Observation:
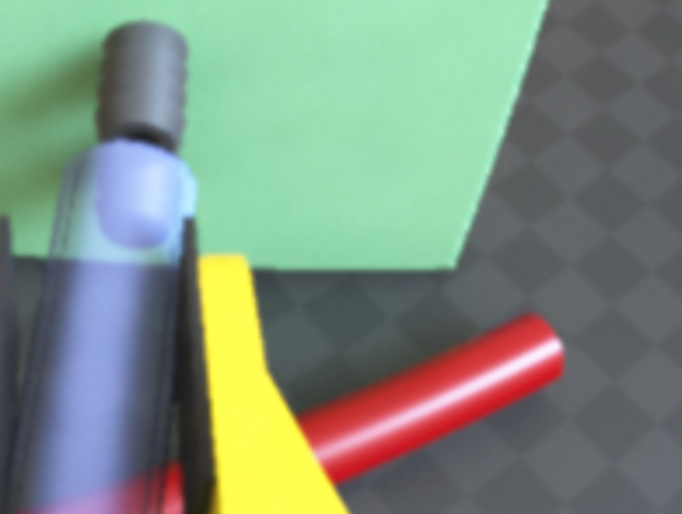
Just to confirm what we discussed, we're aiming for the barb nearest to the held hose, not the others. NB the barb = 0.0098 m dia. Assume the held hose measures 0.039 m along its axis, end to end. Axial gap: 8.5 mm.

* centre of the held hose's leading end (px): (128, 181)
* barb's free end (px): (137, 145)
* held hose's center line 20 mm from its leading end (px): (103, 358)
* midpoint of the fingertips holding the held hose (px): (96, 285)
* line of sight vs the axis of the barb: 52°
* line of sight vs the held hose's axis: 52°
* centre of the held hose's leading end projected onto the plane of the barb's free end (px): (134, 115)

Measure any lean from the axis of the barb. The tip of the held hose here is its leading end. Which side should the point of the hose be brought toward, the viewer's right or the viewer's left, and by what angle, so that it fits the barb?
The viewer's left, 2°

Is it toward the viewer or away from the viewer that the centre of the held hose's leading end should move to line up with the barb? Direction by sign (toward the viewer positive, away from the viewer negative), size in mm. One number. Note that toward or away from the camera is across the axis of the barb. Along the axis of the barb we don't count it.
-5

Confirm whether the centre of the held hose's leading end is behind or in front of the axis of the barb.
in front
